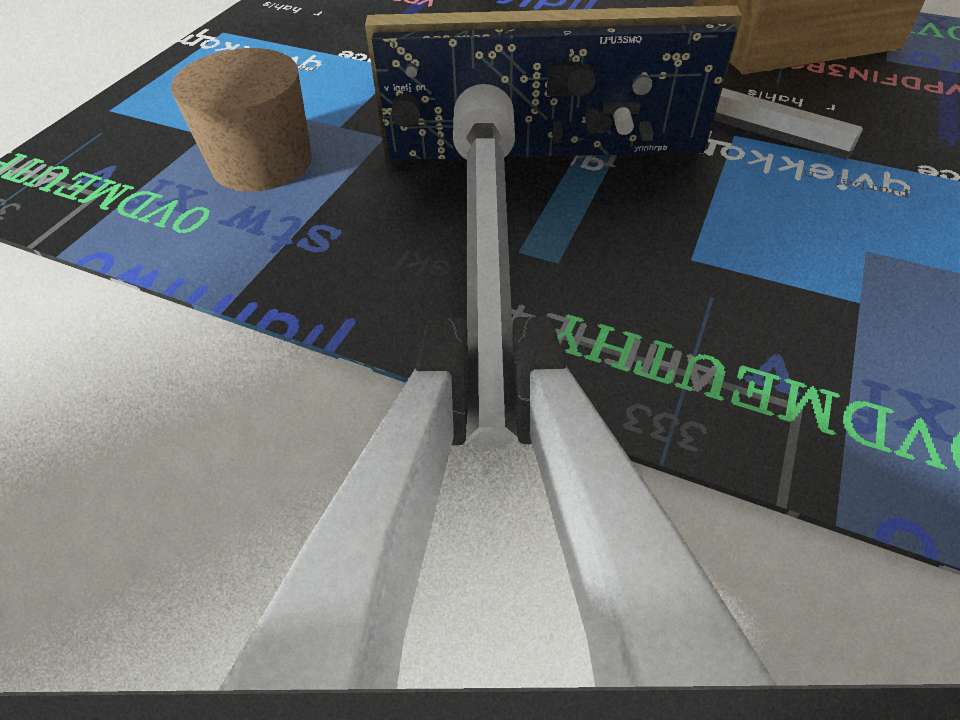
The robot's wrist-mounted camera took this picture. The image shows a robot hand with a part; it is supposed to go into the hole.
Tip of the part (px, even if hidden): (485, 150)
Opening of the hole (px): (484, 137)
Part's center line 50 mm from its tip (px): (488, 299)
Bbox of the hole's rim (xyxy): [466, 122, 501, 151]
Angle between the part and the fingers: 33°
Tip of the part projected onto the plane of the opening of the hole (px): (485, 135)

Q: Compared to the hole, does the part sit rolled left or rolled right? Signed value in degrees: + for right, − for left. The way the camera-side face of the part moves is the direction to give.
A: 0

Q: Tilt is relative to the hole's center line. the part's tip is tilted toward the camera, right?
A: yes

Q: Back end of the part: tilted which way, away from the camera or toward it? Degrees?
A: Away from the camera, 5°
